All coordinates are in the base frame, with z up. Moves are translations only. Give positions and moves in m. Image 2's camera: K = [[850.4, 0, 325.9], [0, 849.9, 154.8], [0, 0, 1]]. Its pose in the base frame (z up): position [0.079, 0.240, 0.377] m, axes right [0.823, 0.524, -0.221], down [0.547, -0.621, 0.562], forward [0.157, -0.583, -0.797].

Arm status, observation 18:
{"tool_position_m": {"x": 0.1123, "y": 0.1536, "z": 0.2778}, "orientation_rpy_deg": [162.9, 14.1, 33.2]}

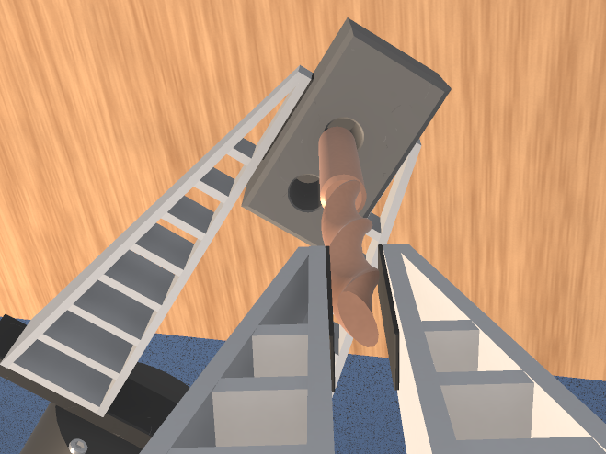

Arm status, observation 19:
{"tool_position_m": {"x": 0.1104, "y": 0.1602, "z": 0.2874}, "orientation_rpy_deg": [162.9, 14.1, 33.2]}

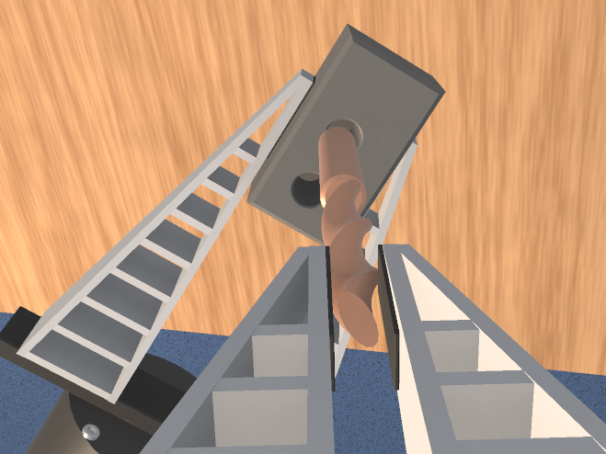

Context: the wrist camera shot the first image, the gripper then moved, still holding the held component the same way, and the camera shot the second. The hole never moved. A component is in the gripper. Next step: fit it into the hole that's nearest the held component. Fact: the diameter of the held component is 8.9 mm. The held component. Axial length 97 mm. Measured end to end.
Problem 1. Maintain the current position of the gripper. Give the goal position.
{"x": 0.1104, "y": 0.1602, "z": 0.2874}
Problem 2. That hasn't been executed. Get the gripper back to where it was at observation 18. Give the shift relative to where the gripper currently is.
{"x": 0.0019, "y": -0.0066, "z": -0.0096}
